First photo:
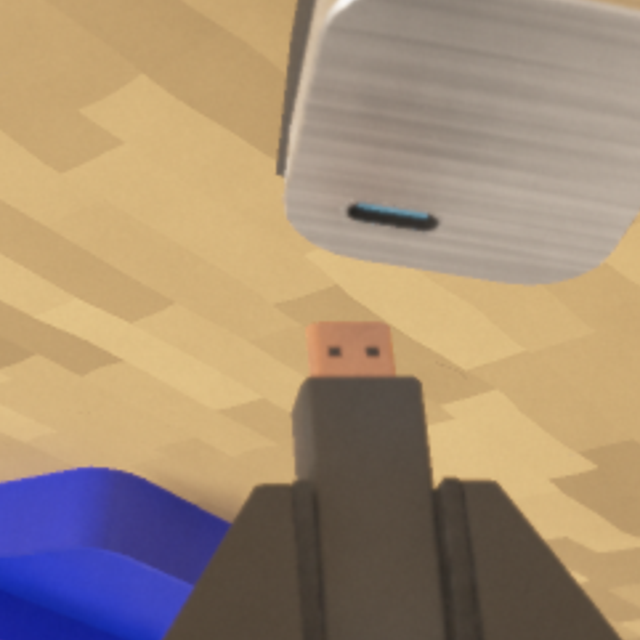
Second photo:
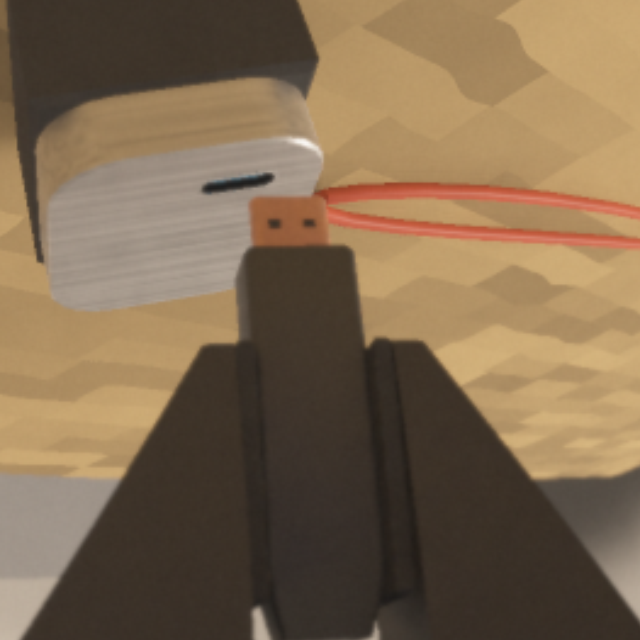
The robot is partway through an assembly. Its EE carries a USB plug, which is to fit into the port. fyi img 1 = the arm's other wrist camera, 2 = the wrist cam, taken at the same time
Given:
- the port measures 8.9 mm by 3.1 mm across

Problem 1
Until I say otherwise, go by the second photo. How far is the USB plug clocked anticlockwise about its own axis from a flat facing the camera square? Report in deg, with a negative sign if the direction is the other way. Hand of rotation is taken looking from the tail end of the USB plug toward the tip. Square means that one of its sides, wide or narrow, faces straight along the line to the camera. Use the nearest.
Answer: -13

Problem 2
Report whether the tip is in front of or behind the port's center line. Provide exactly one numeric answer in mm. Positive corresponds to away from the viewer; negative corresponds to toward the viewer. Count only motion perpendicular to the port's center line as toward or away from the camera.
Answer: -7.6

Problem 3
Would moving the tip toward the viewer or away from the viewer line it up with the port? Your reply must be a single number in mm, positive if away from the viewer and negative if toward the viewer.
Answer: 7.6

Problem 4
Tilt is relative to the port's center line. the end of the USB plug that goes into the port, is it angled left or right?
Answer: right

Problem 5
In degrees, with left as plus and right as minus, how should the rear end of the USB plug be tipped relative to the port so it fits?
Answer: -10°
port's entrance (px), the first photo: (392, 217)
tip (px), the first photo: (347, 326)
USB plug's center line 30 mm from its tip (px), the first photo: (375, 635)
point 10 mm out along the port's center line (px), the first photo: (387, 310)
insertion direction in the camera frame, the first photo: [0.17, -0.87, 0.46]
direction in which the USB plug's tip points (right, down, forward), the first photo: [0.00, -0.88, 0.48]
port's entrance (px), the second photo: (238, 183)
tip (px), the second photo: (286, 200)
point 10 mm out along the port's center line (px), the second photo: (260, 261)
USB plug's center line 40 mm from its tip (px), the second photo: (319, 587)
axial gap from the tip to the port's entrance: 7.5 mm
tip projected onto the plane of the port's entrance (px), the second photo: (268, 140)
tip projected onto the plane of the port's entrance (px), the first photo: (353, 260)

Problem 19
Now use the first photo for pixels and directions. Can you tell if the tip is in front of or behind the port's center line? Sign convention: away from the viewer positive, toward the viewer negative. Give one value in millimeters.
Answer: 8.1
